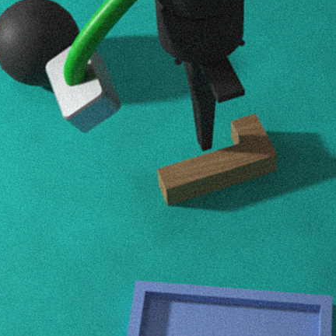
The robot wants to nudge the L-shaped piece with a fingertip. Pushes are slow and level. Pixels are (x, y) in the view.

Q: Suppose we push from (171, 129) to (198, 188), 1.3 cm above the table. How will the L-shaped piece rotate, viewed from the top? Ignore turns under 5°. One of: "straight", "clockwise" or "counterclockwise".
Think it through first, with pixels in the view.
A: In the view, it goes mostly down.
The center of mass is at (223, 163).
The push's line passes left of the center of mass.
Pushing down, left of the center of mass, turns it counterclockwise.
Answer: counterclockwise
